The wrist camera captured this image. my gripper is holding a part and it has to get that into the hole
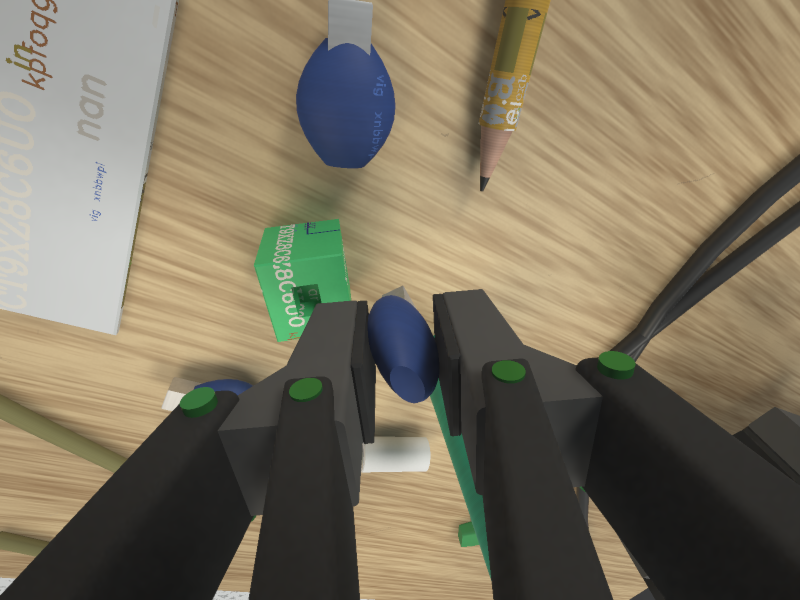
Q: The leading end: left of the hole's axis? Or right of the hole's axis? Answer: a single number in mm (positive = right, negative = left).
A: +23
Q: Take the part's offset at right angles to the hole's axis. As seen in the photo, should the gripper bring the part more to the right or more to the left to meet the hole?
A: It should bring it more to the left.
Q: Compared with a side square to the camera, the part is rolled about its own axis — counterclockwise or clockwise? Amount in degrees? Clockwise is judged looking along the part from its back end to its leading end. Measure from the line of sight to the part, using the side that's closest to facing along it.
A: 23° counterclockwise
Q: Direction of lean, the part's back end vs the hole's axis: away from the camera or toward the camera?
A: Toward
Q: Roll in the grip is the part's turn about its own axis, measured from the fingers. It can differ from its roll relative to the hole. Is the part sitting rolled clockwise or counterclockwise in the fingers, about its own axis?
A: Counterclockwise
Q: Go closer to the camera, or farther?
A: Closer.
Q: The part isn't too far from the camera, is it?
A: Yes, it is.
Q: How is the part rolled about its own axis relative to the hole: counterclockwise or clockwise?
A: Counterclockwise
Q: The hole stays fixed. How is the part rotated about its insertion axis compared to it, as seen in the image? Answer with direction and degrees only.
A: counterclockwise 23 degrees
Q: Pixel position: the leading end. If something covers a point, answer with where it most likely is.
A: [400, 302]
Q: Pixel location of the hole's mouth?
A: [307, 301]
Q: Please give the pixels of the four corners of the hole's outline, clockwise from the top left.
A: [290, 287], [317, 283], [324, 313], [298, 317]
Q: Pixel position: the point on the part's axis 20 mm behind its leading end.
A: [404, 347]
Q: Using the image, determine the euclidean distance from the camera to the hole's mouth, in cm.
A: 10.0 cm
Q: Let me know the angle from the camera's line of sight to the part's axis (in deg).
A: 28
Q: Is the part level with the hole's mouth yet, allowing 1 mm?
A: Yes
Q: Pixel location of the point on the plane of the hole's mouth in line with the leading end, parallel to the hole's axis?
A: [399, 300]
